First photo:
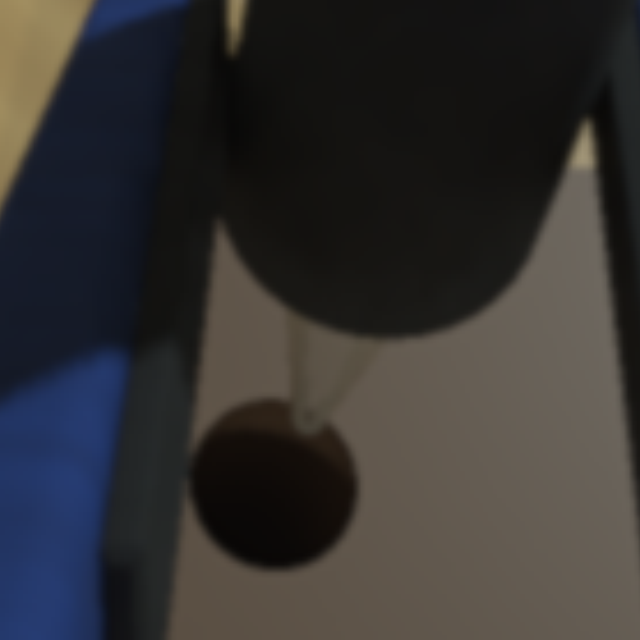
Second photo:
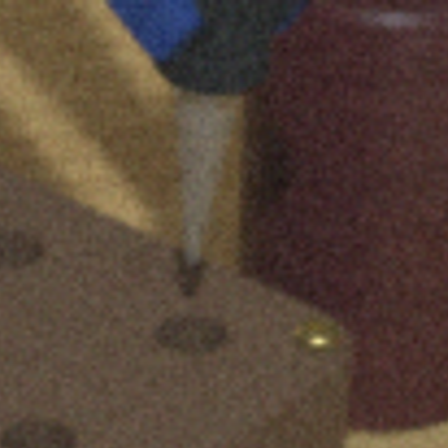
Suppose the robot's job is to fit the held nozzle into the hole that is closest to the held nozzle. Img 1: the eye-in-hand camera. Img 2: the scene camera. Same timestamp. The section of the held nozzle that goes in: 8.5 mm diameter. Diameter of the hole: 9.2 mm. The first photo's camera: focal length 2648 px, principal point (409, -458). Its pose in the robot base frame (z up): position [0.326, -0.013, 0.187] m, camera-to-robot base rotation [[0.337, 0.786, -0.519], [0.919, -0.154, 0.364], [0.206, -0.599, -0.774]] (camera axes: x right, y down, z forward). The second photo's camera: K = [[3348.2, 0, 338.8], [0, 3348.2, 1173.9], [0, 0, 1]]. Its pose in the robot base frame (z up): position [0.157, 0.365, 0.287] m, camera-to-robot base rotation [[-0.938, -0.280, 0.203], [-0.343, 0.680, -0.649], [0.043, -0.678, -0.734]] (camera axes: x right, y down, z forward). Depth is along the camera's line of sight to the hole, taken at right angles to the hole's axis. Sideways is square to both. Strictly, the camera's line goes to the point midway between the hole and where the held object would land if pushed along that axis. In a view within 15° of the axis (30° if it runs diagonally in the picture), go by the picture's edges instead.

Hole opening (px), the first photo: (274, 483)
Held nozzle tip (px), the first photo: (309, 417)
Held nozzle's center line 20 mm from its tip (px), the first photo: (360, 246)
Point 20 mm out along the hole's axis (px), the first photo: (344, 348)
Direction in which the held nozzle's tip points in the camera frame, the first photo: [-0.14, 0.63, 0.76]
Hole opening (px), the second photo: (191, 334)
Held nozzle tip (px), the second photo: (191, 260)
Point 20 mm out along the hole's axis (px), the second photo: (193, 193)
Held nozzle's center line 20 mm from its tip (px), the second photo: (205, 113)
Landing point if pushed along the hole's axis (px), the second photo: (190, 334)
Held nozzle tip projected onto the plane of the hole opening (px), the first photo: (273, 485)
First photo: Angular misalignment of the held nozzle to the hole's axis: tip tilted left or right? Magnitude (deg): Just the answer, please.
4° right
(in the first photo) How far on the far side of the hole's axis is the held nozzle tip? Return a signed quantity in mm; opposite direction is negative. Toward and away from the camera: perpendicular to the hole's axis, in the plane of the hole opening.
-0.1
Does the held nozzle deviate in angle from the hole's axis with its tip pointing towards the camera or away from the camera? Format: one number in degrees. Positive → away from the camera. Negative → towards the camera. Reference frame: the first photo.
0
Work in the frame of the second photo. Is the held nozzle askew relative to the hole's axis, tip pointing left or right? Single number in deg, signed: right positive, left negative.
-4
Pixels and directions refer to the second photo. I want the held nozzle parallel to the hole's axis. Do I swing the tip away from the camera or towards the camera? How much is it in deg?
1° away
